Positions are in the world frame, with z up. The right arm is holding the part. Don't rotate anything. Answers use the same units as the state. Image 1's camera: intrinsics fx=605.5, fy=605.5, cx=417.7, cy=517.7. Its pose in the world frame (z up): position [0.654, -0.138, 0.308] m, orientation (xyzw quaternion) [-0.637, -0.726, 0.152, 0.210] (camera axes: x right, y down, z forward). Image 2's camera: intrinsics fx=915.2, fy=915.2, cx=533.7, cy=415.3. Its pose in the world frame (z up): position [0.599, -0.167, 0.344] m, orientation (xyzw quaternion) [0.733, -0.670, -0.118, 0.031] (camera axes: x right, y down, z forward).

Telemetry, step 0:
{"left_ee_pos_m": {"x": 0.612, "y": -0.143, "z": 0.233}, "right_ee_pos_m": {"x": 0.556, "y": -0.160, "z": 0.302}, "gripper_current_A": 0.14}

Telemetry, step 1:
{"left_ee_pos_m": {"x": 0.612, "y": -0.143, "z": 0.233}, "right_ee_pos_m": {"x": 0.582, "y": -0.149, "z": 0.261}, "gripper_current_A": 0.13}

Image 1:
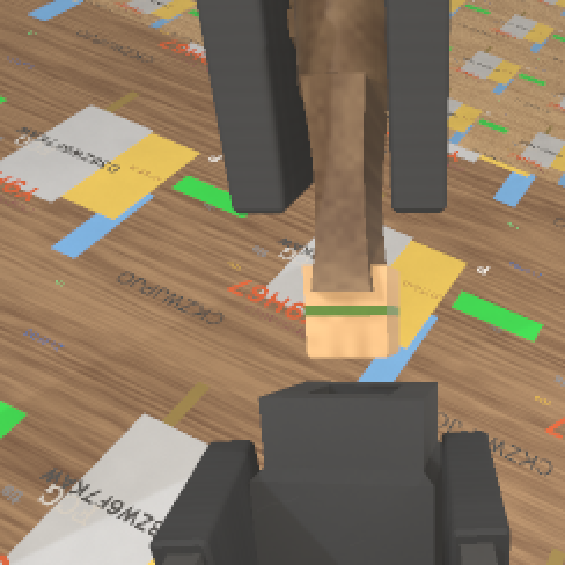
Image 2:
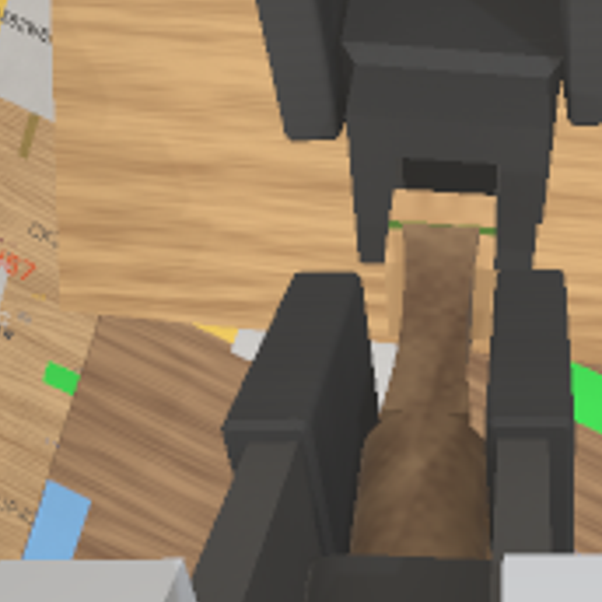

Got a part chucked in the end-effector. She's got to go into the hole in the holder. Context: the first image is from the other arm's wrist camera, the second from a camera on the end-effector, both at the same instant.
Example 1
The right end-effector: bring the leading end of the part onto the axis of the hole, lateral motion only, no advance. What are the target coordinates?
{"x": 0.582, "y": -0.149, "z": 0.261}

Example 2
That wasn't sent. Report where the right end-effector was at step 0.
{"x": 0.556, "y": -0.160, "z": 0.302}
